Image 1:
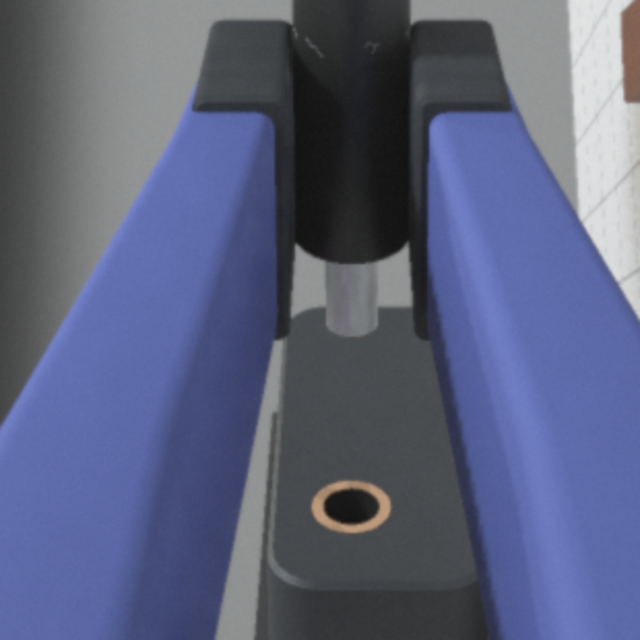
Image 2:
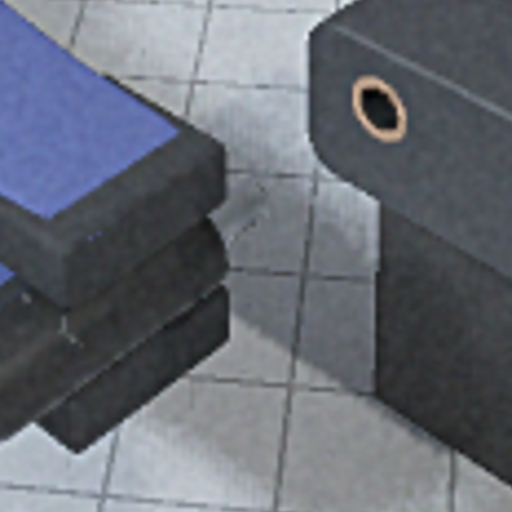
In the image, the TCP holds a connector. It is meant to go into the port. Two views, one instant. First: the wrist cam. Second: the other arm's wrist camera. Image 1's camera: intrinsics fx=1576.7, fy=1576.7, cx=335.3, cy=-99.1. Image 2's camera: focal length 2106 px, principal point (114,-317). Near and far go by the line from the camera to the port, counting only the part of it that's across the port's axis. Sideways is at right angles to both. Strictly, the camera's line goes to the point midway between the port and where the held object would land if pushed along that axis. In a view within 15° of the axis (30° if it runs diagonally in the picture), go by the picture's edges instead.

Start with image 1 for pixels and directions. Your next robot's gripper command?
It's lined up and straight, so push it straight in.
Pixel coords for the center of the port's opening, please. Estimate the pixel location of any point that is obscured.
(351,506)
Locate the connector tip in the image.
(351,329)
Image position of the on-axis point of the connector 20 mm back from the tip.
(351,156)
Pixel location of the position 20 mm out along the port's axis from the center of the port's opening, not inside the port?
(351,346)
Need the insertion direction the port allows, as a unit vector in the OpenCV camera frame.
[0.00, 0.96, 0.29]
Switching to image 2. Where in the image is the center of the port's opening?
(379,109)
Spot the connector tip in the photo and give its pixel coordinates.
(255,194)
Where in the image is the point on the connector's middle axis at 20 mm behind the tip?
(135,279)
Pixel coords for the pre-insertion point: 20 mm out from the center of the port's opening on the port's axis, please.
(271,185)
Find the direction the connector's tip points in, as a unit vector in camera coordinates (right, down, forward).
[0.72, -0.32, 0.62]
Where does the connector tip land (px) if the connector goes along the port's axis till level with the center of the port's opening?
(377,108)
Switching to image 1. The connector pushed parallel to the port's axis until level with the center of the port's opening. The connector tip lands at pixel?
(352,508)
